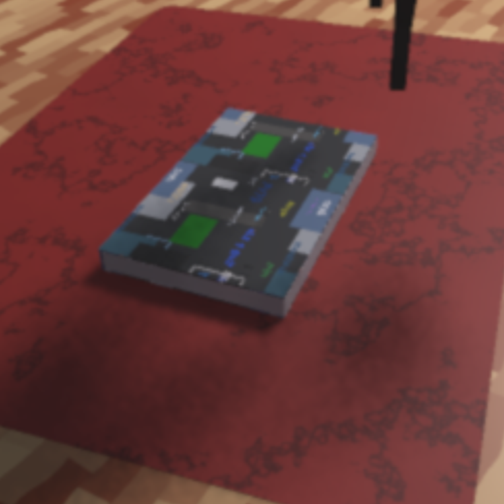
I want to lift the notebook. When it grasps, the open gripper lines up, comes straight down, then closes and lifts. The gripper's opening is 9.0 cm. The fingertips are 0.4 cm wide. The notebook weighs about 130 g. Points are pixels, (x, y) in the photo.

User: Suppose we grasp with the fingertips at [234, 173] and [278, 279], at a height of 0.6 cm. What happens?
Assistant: A finger hits the notebook on the way in.
